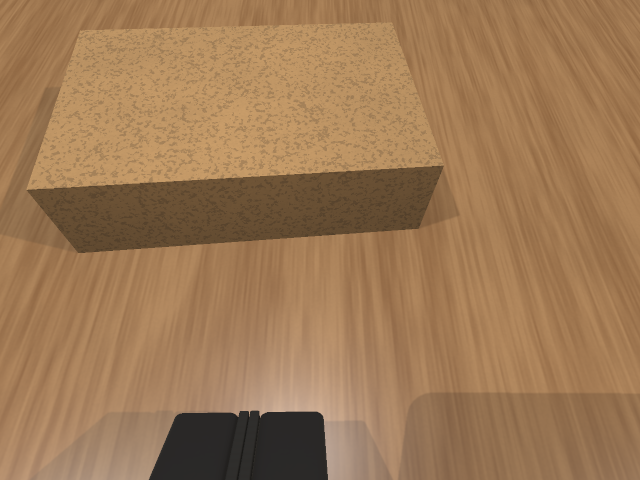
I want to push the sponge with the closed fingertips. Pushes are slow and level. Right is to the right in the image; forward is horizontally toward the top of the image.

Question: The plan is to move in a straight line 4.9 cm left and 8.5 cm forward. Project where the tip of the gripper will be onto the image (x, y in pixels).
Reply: (115, 140)

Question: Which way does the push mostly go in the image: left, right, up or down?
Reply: up

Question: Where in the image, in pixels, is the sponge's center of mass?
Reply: (247, 128)

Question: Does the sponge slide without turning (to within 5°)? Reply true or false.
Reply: false
